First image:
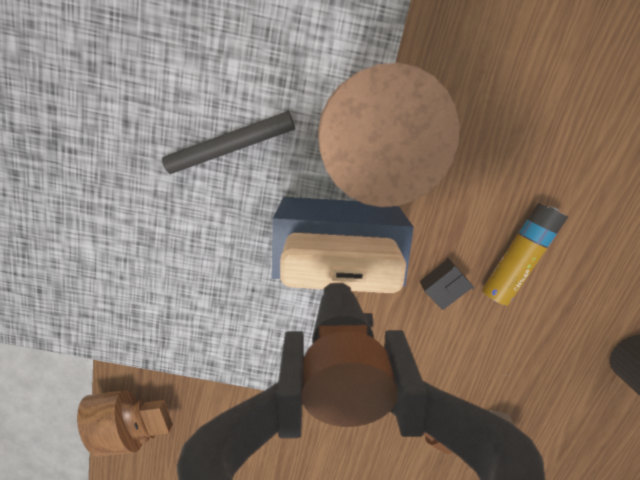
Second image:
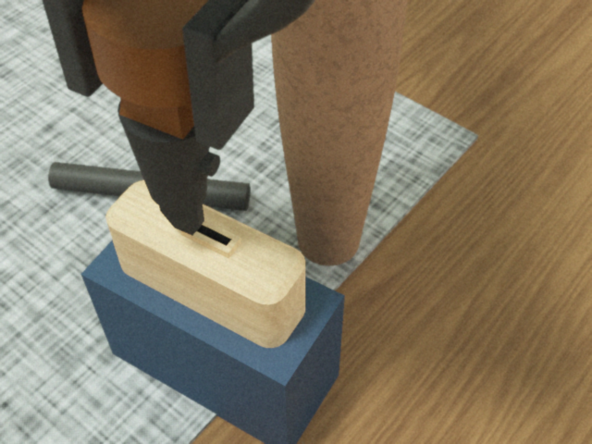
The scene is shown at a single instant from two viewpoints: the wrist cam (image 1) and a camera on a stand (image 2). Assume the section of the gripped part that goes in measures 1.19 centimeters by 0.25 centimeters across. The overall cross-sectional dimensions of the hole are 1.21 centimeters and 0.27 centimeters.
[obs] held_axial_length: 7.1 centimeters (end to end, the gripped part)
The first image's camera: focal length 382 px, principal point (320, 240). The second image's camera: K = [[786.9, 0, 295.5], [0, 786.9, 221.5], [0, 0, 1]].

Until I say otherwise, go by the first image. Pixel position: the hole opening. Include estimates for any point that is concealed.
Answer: (349, 275)
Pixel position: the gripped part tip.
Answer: (336, 283)
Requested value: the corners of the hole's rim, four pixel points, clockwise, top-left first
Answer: (336, 272), (363, 273), (362, 279), (335, 277)
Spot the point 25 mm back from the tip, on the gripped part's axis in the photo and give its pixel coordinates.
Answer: (339, 311)
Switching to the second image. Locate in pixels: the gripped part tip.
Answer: (184, 230)
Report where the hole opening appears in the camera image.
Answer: (210, 233)
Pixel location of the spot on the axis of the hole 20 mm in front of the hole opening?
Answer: (202, 184)
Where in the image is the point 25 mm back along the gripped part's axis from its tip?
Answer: (174, 167)
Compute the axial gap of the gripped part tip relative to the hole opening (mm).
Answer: 2
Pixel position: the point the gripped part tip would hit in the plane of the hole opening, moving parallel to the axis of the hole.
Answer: (185, 234)
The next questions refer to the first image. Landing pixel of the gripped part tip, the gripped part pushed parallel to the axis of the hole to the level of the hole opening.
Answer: (336, 282)
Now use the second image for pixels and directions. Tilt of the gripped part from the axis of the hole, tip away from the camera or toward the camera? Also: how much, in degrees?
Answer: 1° away
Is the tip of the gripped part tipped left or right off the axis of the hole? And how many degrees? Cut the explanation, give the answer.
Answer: 1° left
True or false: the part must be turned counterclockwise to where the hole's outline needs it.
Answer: False
